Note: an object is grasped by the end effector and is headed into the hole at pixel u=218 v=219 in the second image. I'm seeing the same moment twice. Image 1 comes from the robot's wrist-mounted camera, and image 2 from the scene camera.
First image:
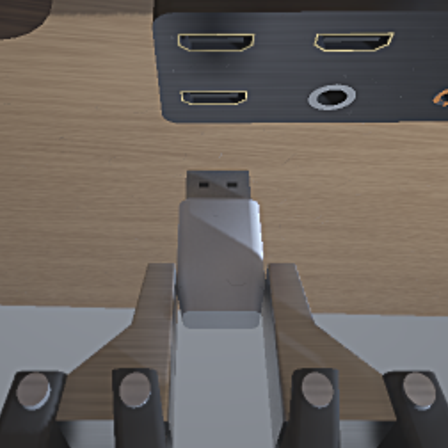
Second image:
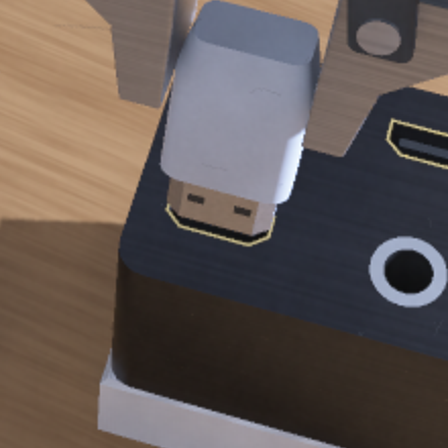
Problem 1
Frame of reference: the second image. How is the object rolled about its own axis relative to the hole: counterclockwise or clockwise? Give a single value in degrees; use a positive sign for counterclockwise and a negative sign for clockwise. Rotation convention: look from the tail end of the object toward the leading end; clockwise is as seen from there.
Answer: 0
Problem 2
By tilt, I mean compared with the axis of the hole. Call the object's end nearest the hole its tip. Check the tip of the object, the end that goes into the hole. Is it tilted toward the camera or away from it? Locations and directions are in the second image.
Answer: Toward the camera
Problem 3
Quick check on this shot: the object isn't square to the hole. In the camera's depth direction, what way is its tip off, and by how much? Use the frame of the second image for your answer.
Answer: Toward the camera, 13°
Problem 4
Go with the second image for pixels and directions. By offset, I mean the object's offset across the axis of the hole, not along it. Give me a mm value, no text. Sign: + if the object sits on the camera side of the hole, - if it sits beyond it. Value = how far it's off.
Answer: 7.7
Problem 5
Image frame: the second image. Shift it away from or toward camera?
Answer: Away
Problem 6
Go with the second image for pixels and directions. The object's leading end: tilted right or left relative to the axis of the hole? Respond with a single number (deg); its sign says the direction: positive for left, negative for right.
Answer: +1
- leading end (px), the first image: (217, 175)
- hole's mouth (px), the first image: (213, 98)
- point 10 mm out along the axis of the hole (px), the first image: (214, 136)
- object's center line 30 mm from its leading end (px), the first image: (221, 307)
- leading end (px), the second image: (218, 214)
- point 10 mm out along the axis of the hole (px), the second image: (225, 185)
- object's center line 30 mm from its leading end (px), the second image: (253, 47)
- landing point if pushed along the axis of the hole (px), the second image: (208, 267)
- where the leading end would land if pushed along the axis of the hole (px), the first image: (215, 115)
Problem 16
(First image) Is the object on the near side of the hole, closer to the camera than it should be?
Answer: No
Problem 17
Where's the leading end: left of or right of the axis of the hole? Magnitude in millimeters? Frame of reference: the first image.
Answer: right, 0.4 mm
